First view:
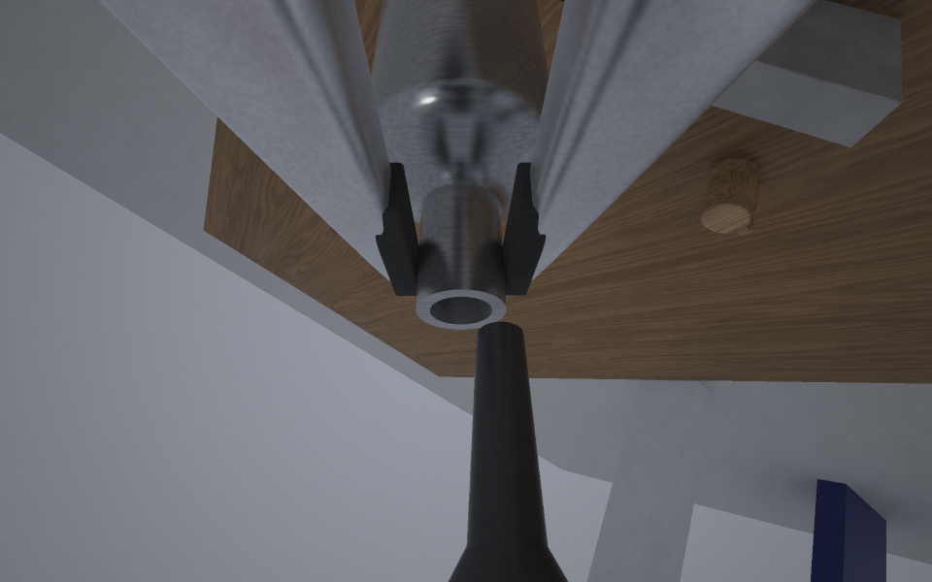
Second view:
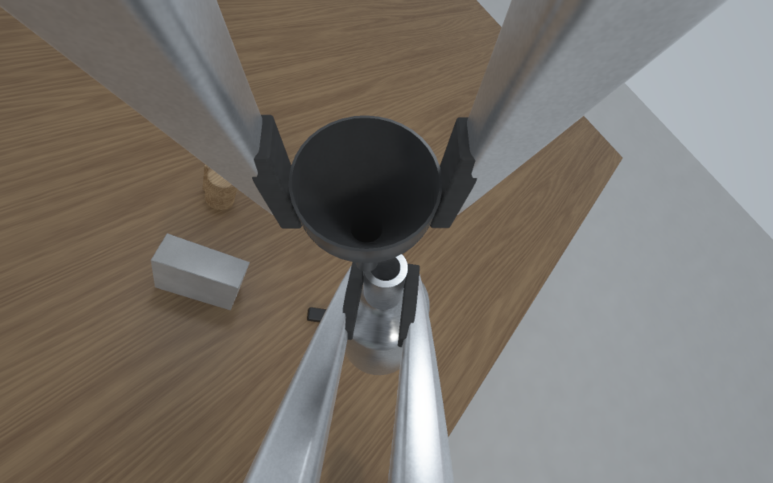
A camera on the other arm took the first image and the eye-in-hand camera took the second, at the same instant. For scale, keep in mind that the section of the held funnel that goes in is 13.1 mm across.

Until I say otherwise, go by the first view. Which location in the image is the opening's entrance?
[461, 311]
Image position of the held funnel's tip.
[500, 335]
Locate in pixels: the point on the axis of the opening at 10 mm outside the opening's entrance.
[461, 351]
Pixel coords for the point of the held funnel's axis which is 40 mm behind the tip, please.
[506, 538]
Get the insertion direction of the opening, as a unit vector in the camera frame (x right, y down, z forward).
[-0.01, -0.88, 0.48]
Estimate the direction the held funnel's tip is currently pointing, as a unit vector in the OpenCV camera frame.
[0.03, -0.77, 0.64]
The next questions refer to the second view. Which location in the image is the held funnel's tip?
[366, 260]
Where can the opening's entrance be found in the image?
[385, 266]
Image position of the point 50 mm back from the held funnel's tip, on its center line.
[366, 217]
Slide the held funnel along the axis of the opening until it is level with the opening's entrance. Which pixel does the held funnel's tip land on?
[366, 267]
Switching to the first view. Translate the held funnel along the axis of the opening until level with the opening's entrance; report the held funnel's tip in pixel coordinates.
[498, 308]
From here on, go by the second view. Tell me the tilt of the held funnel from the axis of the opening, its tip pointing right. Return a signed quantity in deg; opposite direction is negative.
-1
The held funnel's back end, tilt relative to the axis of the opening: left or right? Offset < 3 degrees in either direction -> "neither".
neither
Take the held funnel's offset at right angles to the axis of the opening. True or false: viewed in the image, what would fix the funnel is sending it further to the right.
True
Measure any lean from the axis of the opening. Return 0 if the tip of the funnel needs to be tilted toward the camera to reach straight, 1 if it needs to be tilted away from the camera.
0
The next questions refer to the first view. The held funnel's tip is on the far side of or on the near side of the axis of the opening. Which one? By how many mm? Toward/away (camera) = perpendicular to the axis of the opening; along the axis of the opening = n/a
near side, 1.2 mm
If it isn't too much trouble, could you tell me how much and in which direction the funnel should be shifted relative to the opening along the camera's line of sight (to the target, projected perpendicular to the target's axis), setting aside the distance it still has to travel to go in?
1.2 mm away from the camera
